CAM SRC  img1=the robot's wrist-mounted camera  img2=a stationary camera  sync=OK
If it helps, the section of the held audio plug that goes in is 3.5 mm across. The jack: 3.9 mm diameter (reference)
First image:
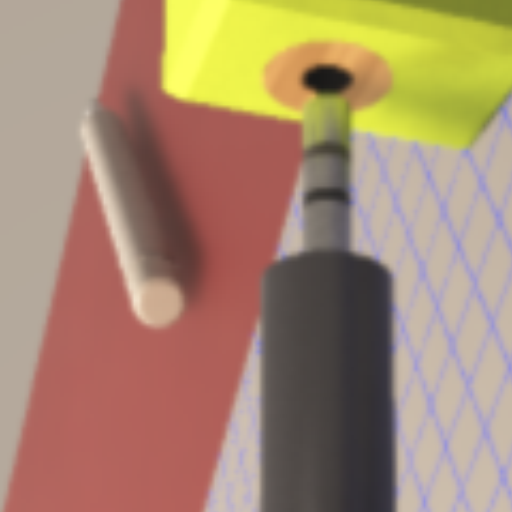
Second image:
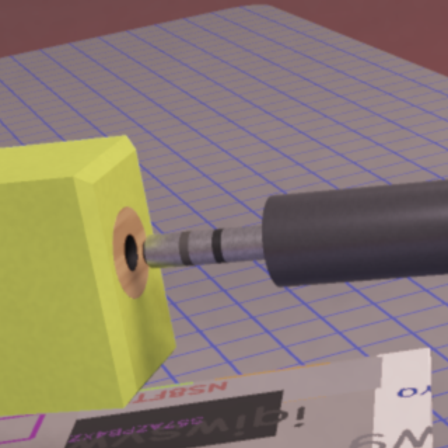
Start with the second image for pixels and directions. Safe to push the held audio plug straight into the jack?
Yes. It's lined up and straight, so slide it straight in.
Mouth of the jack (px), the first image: (327,79)
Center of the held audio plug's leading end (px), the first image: (326,102)
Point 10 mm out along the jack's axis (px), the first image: (327,205)
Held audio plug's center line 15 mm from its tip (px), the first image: (327,294)
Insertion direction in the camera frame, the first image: [0.00, -0.97, 0.25]
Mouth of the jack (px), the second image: (130,252)
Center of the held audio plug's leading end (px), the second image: (146,252)
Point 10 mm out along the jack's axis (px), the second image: (222,244)
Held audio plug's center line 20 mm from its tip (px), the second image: (334,236)
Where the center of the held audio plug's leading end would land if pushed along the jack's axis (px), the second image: (130,253)
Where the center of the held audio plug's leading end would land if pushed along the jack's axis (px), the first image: (326,80)
